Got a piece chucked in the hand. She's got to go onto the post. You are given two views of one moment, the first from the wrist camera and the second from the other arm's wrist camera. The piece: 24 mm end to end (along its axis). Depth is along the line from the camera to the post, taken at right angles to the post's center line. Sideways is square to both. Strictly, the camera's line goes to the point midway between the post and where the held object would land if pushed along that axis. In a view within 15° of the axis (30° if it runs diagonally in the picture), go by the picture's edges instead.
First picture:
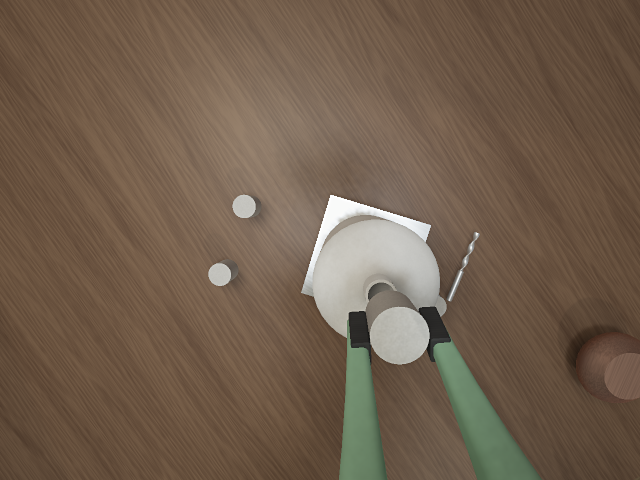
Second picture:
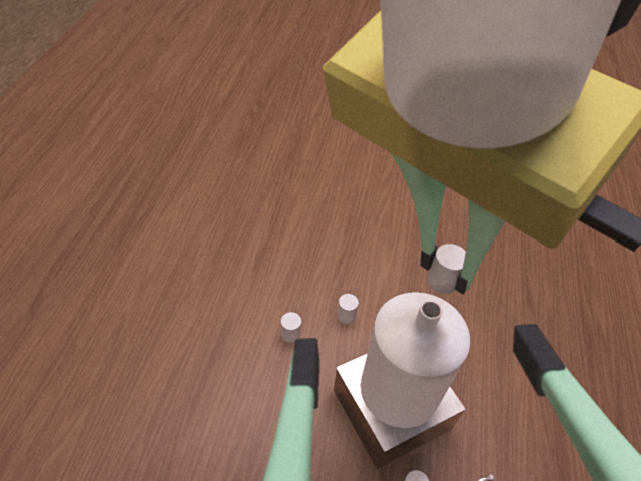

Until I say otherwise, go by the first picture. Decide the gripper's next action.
It's lined up and straight, so guide it straight on.
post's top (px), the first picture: (381,295)
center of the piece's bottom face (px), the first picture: (389,314)
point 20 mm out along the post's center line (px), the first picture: (386,307)
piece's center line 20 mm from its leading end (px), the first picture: (397,332)
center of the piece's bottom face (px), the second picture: (442,281)
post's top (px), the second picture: (431,309)
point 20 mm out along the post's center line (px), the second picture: (438,291)
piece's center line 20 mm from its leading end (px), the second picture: (450,260)
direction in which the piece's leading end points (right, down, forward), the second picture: [-0.06, 0.64, 0.77]
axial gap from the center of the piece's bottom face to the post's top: 30 mm
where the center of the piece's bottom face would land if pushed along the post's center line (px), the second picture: (431,309)
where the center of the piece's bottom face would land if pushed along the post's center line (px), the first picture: (381,295)
